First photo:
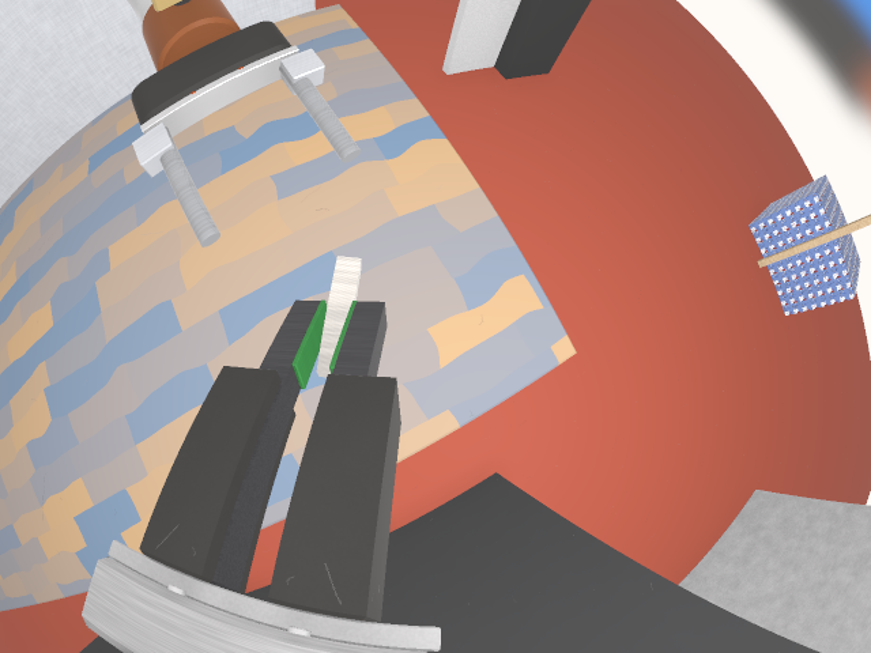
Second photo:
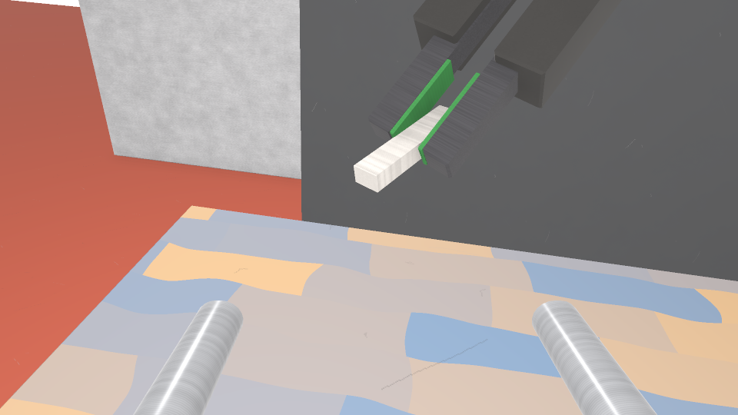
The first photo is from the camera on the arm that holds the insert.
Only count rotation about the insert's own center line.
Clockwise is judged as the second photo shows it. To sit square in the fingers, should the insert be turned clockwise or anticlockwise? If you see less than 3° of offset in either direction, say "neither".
Clockwise
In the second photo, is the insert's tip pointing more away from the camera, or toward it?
Toward
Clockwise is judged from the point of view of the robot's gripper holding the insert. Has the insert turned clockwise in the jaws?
Yes
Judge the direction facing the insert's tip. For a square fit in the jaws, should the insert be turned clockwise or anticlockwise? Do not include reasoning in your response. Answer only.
Clockwise
